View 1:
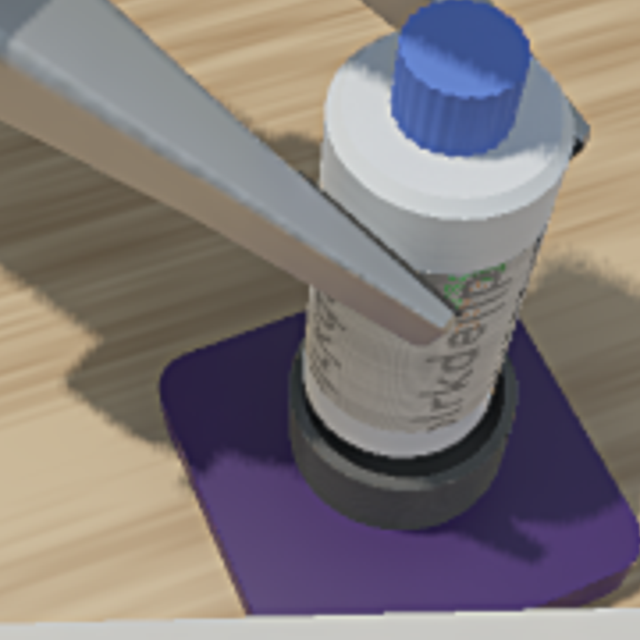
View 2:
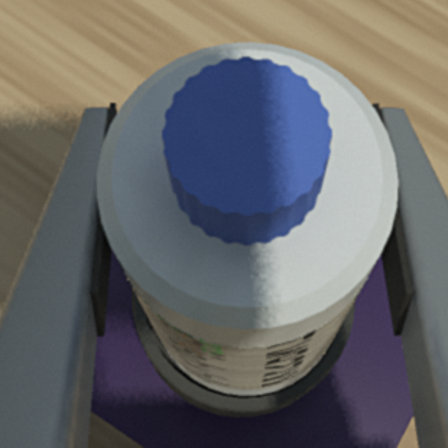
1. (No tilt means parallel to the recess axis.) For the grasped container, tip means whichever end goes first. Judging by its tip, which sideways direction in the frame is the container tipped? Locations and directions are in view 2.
Right
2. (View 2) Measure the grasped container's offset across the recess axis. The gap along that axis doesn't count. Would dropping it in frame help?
No
